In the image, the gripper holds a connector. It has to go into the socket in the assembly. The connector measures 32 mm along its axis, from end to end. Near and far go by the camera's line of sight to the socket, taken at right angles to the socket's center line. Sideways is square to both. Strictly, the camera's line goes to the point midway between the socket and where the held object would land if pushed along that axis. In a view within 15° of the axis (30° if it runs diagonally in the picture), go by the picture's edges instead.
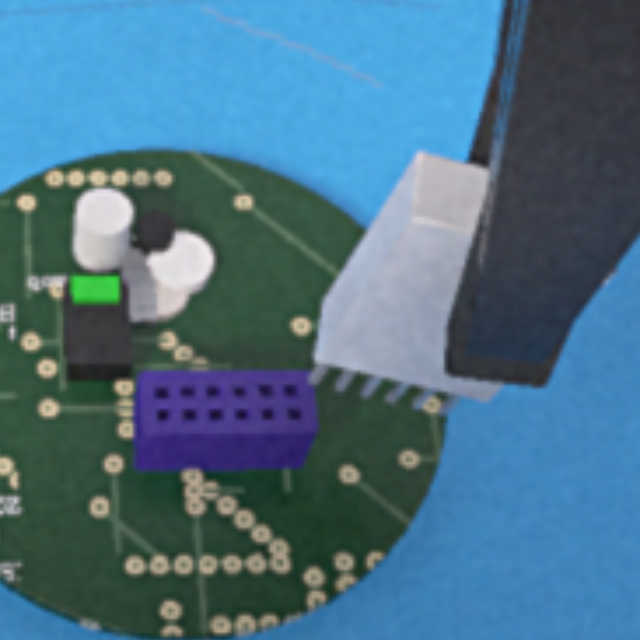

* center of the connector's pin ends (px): (379, 384)
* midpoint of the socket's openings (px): (228, 401)
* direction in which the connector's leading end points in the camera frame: [-0.14, 0.32, 0.94]
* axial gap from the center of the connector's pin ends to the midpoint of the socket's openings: 4 mm
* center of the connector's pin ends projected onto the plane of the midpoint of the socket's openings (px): (369, 404)
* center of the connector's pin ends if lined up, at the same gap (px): (233, 381)
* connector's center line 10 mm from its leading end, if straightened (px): (405, 328)
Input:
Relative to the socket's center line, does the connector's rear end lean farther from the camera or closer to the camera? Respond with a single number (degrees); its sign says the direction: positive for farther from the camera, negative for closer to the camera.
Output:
-3
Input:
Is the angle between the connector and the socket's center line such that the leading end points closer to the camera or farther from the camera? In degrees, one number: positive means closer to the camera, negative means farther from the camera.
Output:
-3
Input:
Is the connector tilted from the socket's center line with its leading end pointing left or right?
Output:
left
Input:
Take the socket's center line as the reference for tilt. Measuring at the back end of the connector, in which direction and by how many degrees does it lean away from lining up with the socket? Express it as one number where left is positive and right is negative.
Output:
-7°
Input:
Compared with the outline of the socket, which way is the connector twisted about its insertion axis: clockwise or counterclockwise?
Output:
It's twisted clockwise.
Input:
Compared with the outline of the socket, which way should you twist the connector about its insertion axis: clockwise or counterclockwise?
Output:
Twist it counterclockwise.
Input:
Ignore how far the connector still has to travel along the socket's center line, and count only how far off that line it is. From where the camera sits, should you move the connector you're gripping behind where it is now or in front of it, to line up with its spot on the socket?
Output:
In front
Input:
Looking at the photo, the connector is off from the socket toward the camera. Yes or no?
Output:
No
